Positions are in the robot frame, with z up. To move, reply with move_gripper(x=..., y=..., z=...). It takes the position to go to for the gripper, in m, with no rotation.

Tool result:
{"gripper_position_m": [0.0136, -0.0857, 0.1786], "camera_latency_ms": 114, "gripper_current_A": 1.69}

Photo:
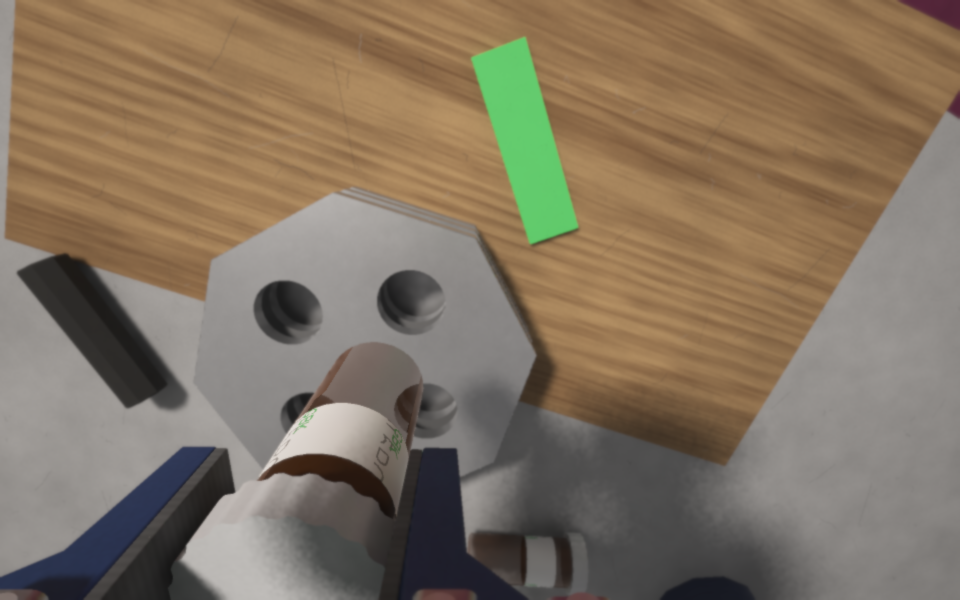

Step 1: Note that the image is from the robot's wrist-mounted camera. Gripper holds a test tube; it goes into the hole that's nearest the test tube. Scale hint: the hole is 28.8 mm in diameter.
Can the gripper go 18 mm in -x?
move_gripper(x=-0.0044, y=-0.0857, z=0.1786)
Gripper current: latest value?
1.69 A
